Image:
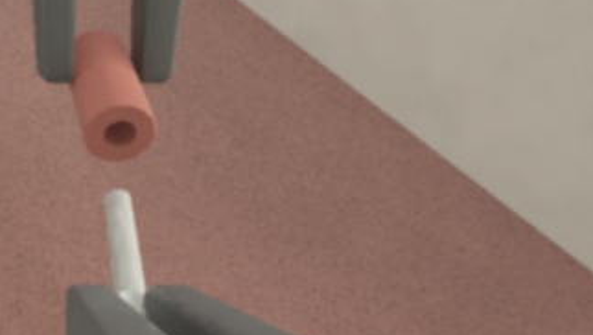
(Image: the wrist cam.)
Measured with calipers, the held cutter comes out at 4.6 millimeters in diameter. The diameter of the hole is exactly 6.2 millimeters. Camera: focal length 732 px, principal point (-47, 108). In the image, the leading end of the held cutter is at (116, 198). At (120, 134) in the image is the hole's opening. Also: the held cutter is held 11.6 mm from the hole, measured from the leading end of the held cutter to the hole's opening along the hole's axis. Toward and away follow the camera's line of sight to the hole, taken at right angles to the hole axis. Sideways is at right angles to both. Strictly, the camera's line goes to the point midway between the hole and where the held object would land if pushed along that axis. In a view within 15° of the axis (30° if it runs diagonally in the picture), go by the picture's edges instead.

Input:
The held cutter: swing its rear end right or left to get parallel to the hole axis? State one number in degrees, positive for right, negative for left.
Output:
+5

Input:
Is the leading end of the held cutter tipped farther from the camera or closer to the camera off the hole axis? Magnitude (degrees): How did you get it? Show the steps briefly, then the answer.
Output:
Leading end at (116, 198)
20 mm back along its center line: (126, 272)
If it were straight, that would be at (141, 281)
The difference has a component of 11.6 px closer to the camera
At about 4.47 px/mm, that's 11.6 / 4.47 = 2.6 mm
Its rear end leans asin(2.6 / 20) = 7° that way, so its leading end points farther from the camera
So: Farther, 7°

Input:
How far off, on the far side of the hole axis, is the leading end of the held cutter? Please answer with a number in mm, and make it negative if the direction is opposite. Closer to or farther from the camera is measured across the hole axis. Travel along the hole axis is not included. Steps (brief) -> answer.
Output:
Leading end at (116, 198), hole at (120, 134)
Gap along the axis ≈ 11.6 mm
Pushed straight in, it lands at (105, 159)
Its miss has a component of 19.8 px farther from the camera
Scale that way ≈ 4.15 px/mm
Offset = 19.8 / 4.15 = 4.8 mm
So: +4.8

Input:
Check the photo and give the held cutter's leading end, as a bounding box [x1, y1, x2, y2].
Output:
[106, 190, 127, 206]

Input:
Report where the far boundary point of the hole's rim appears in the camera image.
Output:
(124, 146)

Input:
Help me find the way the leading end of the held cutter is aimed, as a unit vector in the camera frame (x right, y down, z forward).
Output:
[0.12, -0.47, 0.88]

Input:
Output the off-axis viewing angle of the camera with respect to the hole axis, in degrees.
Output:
37°
